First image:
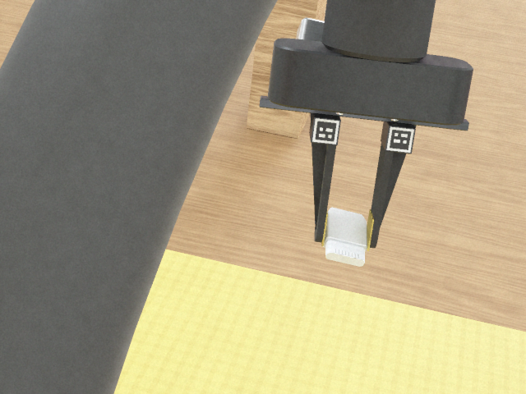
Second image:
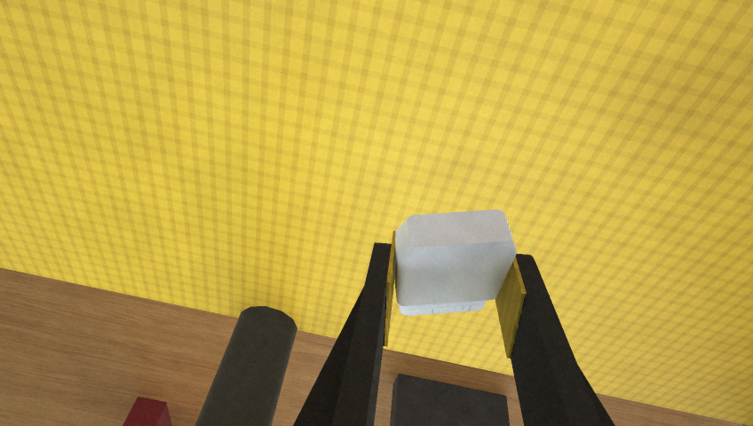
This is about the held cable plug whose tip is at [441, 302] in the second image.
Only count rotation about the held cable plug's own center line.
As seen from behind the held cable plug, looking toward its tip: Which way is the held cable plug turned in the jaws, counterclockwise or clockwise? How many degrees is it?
counterclockwise, 10°

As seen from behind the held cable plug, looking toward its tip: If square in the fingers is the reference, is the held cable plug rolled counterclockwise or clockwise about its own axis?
counterclockwise

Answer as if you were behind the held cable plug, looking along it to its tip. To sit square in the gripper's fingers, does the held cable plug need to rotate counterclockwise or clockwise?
clockwise
